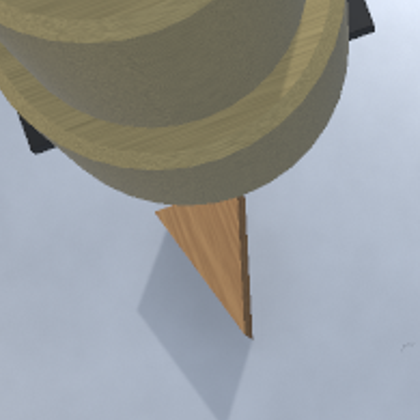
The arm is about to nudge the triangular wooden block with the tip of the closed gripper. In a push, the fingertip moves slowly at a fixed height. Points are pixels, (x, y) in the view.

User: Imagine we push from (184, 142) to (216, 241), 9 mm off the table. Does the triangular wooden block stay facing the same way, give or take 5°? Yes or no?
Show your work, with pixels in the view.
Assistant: In the view, it goes mostly down.
The center of mass is at (217, 248). Projected to the push's height, it's at (220, 252).
The push's line passes through the center of mass.
Pushing down, through the center of mass, slides it with almost no turn.
Answer: Yes
